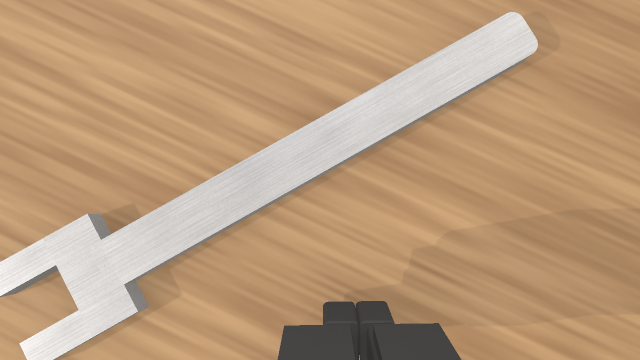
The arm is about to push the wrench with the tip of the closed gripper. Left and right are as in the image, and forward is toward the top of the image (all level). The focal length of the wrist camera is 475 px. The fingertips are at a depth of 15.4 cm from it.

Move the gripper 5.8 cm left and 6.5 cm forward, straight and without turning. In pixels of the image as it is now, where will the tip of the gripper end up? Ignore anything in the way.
(181, 121)

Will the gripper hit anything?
Yes
